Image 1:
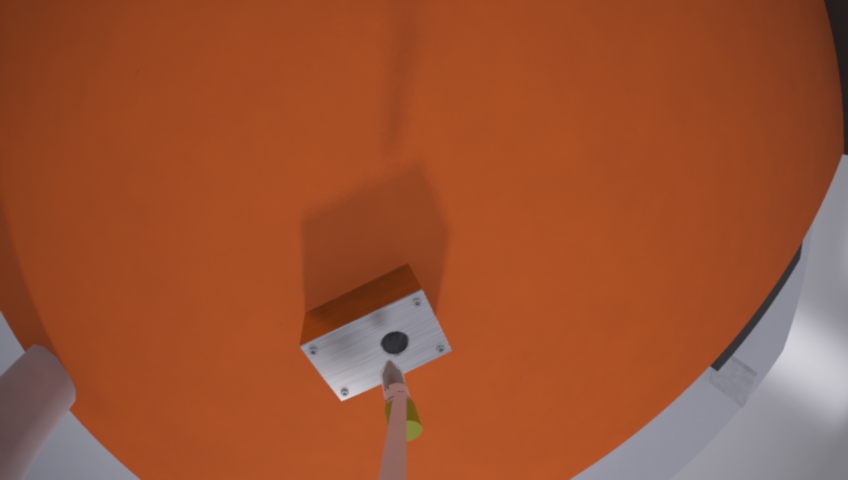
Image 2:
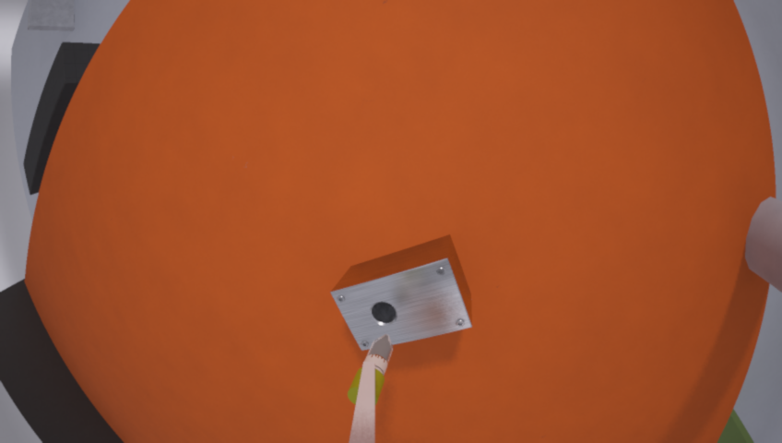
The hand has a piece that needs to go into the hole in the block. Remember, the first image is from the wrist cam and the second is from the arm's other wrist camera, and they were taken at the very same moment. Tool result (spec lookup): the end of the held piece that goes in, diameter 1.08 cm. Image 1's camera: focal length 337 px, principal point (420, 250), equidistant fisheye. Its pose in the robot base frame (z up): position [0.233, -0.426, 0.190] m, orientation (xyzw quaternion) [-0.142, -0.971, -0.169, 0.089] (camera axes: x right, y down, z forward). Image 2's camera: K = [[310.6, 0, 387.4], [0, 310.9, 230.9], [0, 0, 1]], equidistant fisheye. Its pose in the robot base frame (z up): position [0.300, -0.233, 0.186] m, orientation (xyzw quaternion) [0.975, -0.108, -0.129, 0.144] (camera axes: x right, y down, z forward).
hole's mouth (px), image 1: (395, 344)
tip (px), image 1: (388, 361)
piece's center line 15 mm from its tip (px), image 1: (393, 381)
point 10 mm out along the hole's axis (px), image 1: (398, 354)
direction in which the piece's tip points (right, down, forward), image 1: [-0.22, -0.32, 0.92]
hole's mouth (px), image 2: (383, 313)
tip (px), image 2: (386, 336)
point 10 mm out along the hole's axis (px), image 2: (379, 323)
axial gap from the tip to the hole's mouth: 18 mm
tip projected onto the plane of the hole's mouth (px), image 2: (393, 317)
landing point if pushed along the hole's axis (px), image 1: (384, 342)
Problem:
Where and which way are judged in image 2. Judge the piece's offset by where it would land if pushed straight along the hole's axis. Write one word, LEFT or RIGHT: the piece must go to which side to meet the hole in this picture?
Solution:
LEFT
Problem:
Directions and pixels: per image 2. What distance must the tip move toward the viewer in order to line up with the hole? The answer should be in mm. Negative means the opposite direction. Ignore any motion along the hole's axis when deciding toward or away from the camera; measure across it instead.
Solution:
0
